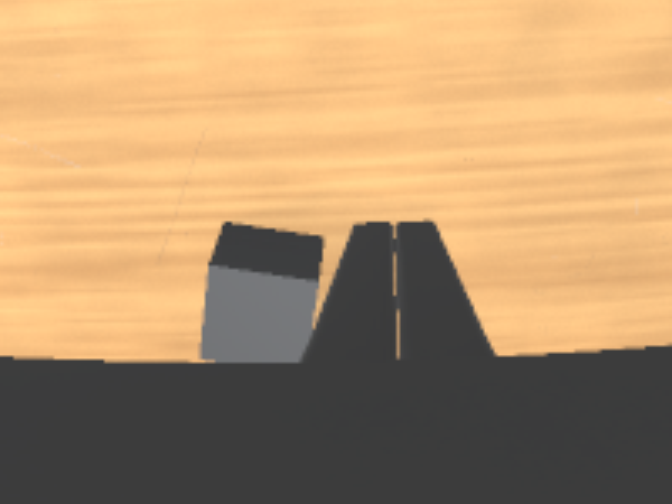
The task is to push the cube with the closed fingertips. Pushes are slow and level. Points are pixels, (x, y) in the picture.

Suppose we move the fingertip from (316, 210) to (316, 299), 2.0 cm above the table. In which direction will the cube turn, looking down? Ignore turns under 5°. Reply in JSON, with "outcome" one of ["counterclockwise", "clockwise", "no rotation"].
{"outcome": "clockwise"}
